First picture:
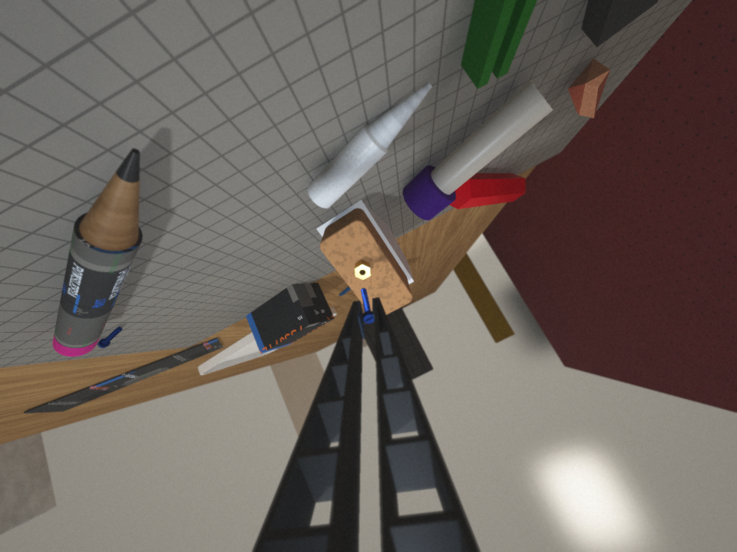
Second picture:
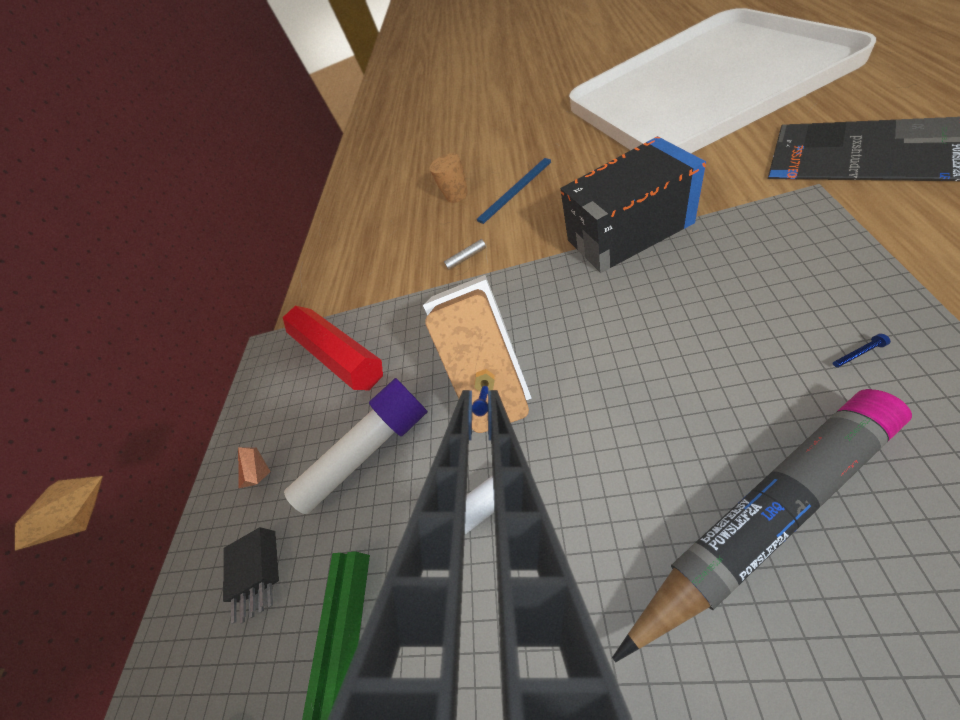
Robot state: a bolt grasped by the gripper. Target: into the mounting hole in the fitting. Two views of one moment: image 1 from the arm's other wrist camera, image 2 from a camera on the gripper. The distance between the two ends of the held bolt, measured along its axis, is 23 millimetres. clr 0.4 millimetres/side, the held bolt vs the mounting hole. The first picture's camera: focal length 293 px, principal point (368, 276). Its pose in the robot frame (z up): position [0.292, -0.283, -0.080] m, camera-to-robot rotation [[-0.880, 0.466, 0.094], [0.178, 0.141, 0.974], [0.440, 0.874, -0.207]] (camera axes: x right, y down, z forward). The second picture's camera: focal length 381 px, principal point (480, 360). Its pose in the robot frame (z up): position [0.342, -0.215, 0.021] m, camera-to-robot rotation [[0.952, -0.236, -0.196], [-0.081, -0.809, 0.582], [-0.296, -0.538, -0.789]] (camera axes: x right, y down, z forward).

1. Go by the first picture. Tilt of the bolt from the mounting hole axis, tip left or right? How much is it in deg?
6 degrees left
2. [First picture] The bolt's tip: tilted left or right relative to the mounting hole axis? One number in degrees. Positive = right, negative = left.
-6
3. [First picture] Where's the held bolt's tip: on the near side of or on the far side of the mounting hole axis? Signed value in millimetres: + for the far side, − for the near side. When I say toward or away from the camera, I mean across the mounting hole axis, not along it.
3
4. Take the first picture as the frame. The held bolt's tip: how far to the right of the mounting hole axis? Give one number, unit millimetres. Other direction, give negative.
0
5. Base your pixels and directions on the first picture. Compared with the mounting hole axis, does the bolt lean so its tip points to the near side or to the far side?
Near side
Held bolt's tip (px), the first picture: (363, 290)
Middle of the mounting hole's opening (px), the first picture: (362, 272)
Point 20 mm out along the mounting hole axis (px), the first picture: (362, 290)
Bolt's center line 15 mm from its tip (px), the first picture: (367, 307)
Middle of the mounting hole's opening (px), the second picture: (484, 383)
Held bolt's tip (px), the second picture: (485, 389)
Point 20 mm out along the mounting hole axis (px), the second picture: (484, 401)
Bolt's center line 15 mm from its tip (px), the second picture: (481, 401)
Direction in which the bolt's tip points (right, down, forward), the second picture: [0.09, -0.21, 0.97]
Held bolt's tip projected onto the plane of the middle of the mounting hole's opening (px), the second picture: (484, 377)
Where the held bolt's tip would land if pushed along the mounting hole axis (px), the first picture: (363, 276)
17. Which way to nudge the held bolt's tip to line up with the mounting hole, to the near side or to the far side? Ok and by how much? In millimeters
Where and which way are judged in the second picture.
3 mm to the far side
